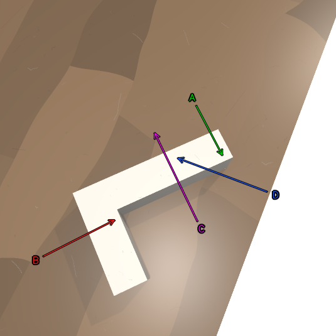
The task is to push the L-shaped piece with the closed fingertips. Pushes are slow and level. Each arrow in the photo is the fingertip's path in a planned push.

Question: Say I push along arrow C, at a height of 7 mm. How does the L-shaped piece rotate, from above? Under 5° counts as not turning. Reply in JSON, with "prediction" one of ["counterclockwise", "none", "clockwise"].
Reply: {"prediction": "counterclockwise"}
